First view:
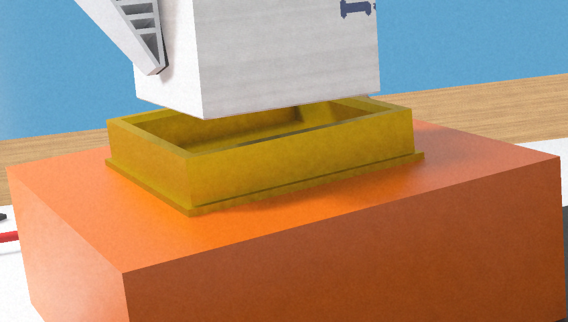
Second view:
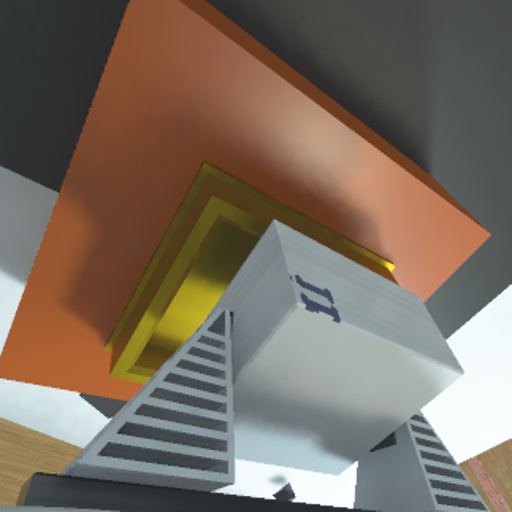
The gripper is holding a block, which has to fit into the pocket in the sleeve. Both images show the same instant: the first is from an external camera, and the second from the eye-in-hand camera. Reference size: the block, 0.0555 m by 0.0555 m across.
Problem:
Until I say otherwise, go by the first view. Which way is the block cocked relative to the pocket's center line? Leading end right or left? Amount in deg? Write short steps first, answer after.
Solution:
Leading end at (253, 95)
20 mm back along its center line: (248, 29)
If it were straight, that would be at (245, 30)
The difference has a component of 2.3 px right
At about 3.36 px/mm, that's 2.3 / 3.36 = 0.7 mm
Its back end leans asin(0.7 / 20) = 2° that way, so its leading end points left
Answer: left, 2°
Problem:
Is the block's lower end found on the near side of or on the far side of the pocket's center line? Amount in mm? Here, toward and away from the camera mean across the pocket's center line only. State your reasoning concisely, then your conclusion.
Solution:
The first view: leading end at (253, 95), pocket at (250, 114)
The second view: leading end at (300, 325), pocket at (259, 332)
Let g be the gap along the axis, d the offset away from the first view's camera, and s the offset to the right in the first view
s ≈ 1.6 mm
In the first view it looks 5.4 mm out along the axis: 0.98 g + 0.21 d = 5.4
In the second view it looks 13.0 mm across the axis (right is positive): -0.9 d - 0.43 s = 13.0
Solving: g = 8.8 mm, d = -15.2 mm
Answer: near side, 15.2 mm
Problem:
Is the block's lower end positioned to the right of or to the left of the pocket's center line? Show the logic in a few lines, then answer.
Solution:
Leading end at (253, 95), pocket at (250, 114)
Gap along the axis ≈ 8.7 mm
Pushed straight in, it lands at (256, 123)
Its miss has a component of 5.1 px right
Scale that way ≈ 3.21 px/mm
Offset = 5.1 / 3.21 = 1.6 mm
Answer: right
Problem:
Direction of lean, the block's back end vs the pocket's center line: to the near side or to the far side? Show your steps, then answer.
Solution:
If it were straight, the block would be seen about 79° from end-on
It's seen about 81° from end-on
Its back end leans 81 - 79 = 2° to the far side, so its leading end points to the near side
Answer: far side
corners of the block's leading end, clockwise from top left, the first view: (139, 98), (292, 76), (377, 92), (204, 120)
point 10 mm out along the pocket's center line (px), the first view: (246, 83)
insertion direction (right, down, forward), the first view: [0.11, 0.96, 0.25]
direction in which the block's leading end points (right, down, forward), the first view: [0.08, 0.97, 0.21]
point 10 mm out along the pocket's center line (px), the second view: (264, 354)
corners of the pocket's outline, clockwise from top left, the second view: (221, 223), (380, 297), (283, 402), (133, 369)
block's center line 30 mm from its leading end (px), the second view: (320, 401)
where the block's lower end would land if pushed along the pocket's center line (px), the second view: (293, 307)
